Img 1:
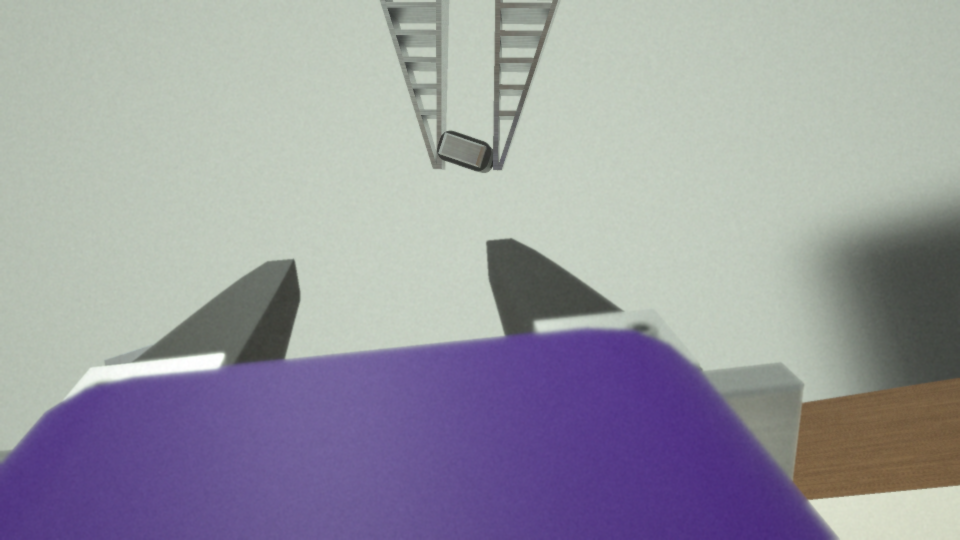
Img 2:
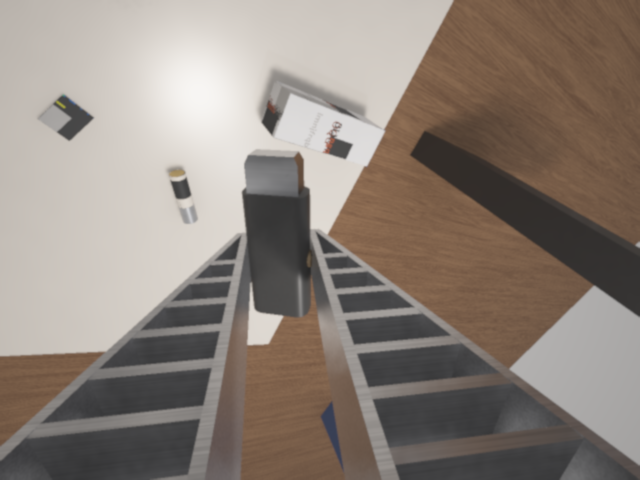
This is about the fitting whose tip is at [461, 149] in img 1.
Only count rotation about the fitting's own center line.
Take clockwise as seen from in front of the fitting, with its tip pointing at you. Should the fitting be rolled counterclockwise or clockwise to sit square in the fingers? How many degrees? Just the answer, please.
17.7° counterclockwise

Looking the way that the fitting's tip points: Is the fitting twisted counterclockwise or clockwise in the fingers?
Counterclockwise

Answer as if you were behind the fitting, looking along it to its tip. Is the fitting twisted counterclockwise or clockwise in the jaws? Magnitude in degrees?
17.7° counterclockwise
